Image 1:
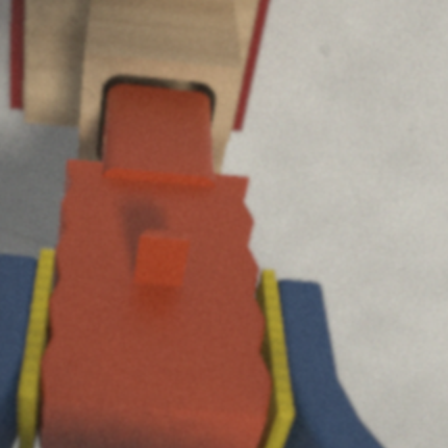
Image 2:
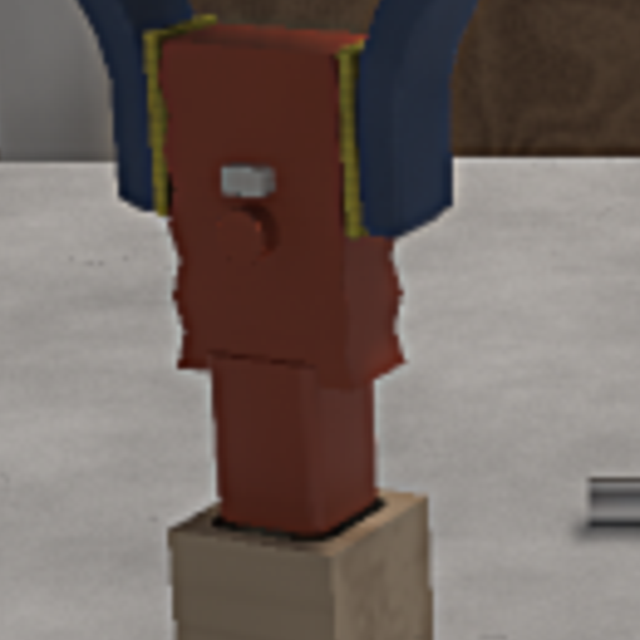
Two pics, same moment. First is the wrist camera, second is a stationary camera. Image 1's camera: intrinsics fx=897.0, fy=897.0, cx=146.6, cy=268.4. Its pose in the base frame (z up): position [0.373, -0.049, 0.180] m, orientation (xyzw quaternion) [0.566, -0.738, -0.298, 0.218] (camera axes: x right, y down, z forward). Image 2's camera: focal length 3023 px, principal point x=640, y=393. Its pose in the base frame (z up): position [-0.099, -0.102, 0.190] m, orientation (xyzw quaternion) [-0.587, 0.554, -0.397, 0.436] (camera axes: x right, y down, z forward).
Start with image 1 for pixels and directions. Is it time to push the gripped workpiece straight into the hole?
Yes. It's lined up and straight, so push it straight in.
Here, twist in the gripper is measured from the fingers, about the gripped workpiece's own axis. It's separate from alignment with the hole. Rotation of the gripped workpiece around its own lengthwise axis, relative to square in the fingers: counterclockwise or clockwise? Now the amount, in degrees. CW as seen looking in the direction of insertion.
0°
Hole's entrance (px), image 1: x=154, y=126
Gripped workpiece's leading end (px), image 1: x=154, y=128
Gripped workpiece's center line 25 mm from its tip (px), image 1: x=153, y=222
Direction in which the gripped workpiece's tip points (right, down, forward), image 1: [0.02, -0.69, 0.73]
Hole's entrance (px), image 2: x=299, y=512
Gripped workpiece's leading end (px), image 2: x=299, y=509
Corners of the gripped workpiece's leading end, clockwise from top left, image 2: x=216, y=520, x=280, y=483, x=380, y=498, x=319, y=536
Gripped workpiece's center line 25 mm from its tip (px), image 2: x=289, y=334
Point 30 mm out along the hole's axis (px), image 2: x=288, y=302
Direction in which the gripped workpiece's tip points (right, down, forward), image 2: [0.02, 0.95, 0.30]
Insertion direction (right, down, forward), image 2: [0.02, 0.95, 0.30]
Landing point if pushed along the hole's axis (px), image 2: x=299, y=512
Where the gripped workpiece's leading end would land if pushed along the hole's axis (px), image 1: x=154, y=126
